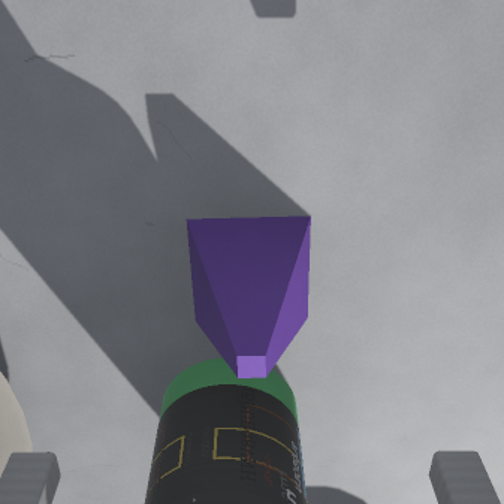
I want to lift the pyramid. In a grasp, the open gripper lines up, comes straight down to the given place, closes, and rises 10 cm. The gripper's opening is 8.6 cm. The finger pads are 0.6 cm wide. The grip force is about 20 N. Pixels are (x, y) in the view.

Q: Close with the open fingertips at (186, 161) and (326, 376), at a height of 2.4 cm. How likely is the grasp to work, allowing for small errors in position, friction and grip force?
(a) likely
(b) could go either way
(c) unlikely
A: b
